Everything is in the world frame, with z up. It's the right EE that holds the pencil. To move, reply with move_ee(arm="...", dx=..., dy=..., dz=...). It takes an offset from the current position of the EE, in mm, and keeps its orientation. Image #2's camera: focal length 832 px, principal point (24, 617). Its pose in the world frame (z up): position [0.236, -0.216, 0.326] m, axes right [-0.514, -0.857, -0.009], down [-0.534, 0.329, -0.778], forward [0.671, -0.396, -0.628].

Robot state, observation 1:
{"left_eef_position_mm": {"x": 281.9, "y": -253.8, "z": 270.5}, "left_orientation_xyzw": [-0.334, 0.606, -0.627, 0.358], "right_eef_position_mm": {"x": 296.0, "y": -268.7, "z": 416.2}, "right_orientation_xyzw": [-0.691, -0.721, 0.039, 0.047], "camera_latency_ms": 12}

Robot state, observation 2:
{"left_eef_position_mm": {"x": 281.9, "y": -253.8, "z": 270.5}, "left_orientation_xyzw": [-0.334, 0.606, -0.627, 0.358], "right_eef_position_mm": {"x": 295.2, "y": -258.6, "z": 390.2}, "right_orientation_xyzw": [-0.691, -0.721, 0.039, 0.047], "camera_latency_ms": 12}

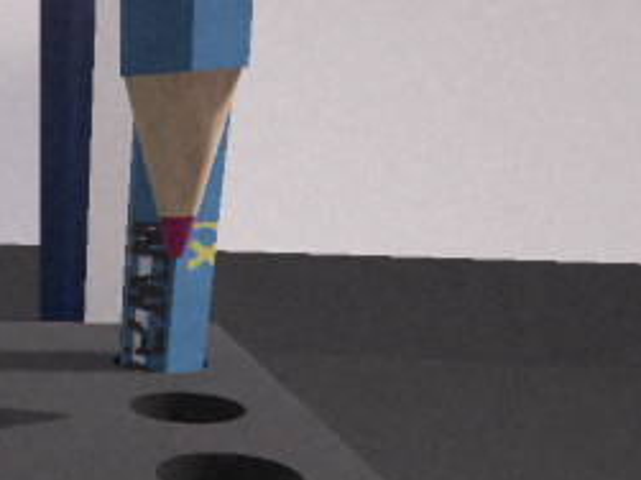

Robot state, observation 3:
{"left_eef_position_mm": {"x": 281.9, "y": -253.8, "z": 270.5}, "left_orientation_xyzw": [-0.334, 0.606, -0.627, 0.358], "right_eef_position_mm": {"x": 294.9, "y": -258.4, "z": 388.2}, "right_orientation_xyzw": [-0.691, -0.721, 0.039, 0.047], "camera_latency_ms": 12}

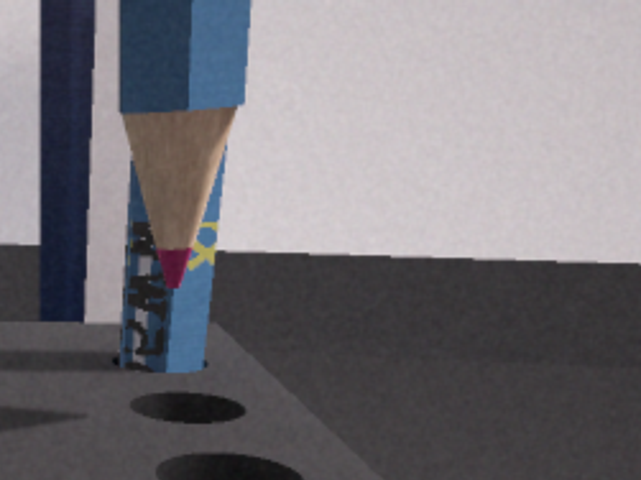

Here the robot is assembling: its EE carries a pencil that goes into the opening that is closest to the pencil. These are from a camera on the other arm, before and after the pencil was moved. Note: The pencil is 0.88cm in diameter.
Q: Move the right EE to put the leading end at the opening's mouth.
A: move_ee(arm="right", dx=-0.2, dy=-2.5, dz=-9.9)

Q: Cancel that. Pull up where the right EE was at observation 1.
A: {"x": 296.0, "y": -268.7, "z": 416.2}

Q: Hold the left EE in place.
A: move_ee(arm="left", dx=0.0, dy=0.0, dz=0.0)
